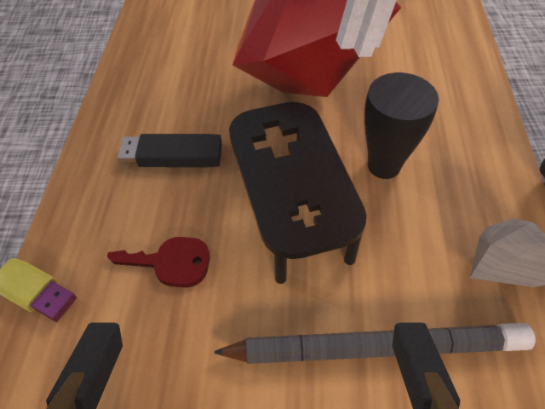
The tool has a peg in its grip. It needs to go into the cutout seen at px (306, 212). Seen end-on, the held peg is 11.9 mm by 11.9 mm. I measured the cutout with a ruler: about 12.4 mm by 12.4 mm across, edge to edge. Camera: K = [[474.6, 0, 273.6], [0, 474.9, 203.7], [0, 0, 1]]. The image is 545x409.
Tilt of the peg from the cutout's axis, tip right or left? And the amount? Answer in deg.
8.6 degrees left

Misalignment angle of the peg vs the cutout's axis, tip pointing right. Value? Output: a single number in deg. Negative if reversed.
-8.6

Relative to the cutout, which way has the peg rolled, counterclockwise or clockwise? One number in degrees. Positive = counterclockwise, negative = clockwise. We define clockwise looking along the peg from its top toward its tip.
-1.4

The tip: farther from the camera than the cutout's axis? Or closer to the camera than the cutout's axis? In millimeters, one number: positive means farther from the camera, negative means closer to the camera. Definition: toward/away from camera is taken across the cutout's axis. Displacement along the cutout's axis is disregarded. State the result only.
13.3

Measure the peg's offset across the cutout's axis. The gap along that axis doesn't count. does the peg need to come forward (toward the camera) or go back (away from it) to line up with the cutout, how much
forward, 13.3 mm

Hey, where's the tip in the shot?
(357,45)

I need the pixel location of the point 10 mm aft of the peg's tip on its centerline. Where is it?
(367,13)

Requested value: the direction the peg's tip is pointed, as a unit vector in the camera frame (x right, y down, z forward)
[-0.14, 0.60, 0.79]

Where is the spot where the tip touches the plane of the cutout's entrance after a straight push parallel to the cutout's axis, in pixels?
(335,188)

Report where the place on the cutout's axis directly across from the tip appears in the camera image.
(316,72)
